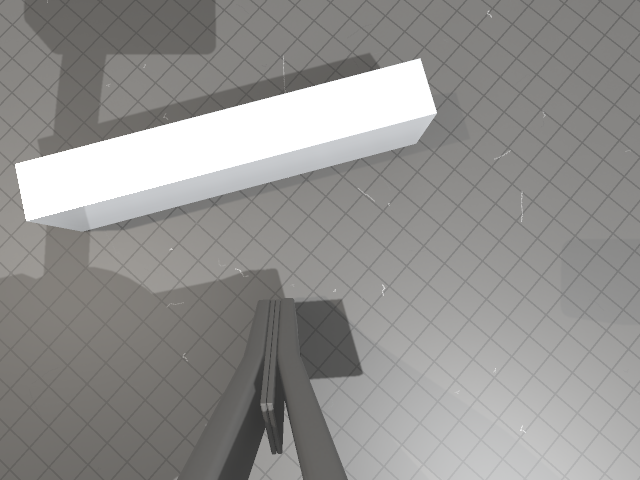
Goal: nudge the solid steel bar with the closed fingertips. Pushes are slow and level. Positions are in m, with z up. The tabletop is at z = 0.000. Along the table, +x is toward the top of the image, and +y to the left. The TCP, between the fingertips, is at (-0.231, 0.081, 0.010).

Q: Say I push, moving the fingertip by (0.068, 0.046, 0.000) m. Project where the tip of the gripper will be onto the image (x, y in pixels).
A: (157, 138)

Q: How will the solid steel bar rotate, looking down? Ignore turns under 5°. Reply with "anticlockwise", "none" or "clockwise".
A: clockwise

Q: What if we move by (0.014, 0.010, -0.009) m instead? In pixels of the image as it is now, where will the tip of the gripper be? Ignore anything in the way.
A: (257, 283)

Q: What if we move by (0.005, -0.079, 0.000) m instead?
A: (502, 308)
